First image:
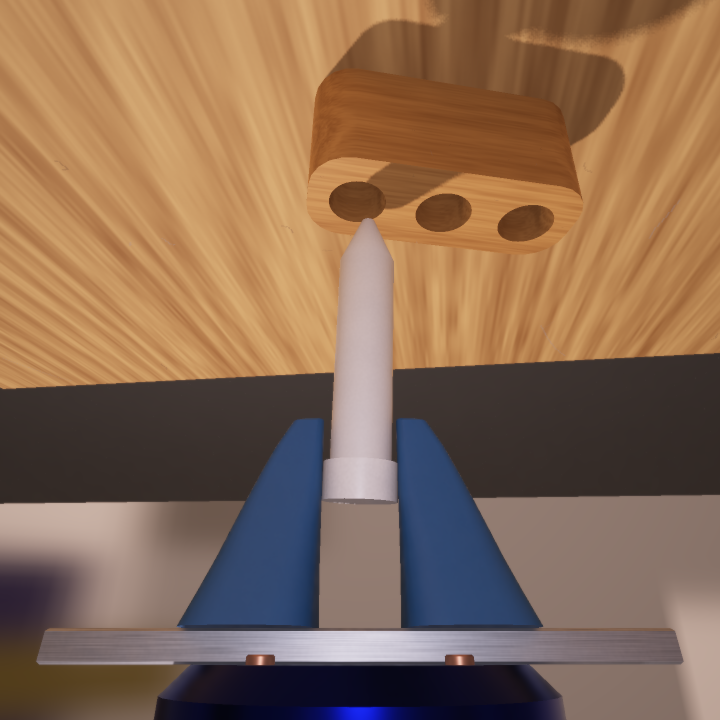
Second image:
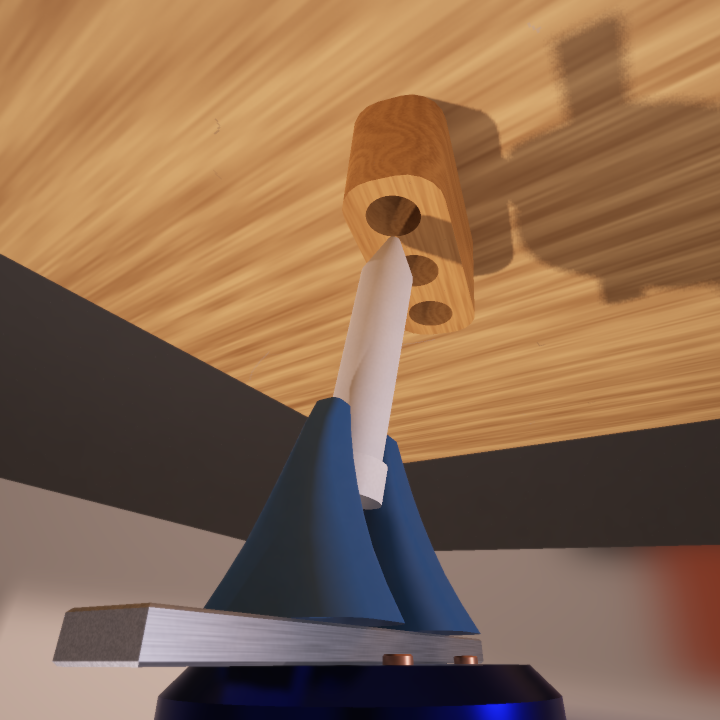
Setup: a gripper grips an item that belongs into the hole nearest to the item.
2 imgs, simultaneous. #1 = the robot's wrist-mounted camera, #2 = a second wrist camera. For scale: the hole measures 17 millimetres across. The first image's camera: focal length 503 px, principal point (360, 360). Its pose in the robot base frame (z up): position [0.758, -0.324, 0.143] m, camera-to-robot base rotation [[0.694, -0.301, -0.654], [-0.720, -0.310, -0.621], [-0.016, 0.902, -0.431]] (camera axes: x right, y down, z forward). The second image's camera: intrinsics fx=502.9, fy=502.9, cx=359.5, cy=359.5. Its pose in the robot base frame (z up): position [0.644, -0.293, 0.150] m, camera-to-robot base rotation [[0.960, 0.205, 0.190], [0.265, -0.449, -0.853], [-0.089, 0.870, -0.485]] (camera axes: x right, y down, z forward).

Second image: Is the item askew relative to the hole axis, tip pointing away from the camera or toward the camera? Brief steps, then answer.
If it were straight, the item would be seen about 47° from end-on
It's seen about 49° from end-on
Its rear end leans 49 - 47 = 2° away from the camera, so its tip points toward the camera
Answer: Toward
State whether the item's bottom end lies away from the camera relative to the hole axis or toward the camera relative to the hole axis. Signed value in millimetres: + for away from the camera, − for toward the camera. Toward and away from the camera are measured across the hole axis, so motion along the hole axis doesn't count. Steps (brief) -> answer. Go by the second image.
The second image: tip at (393, 240), hole at (393, 217)
The first image: tip at (368, 222), hole at (357, 202)
Let g be the gap along the axis, d the offset away from the second image's camera, and s the offset to the right in the second image
s ≈ 0.8 mm
In the second image it looks 7.0 mm out along the axis: 0.71 g + 0.71 d = 7.0
In the first image it looks 3.3 mm across the axis (right is positive): 0.89 d + 0.46 s = 3.3
Solving: g = 6.6 mm, d = 3.3 mm
Answer: +3.3
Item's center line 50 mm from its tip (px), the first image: (363, 385)
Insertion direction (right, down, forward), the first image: [0.02, -0.90, 0.43]
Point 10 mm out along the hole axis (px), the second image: (391, 241)
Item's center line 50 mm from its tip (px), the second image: (364, 387)
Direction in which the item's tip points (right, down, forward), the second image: [0.18, -0.87, 0.45]
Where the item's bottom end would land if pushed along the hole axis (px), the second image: (395, 224)
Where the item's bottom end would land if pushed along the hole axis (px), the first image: (368, 204)
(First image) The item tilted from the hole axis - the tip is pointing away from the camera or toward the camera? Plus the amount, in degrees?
Toward, 6°
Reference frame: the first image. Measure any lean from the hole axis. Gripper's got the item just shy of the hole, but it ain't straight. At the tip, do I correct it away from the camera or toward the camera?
Away
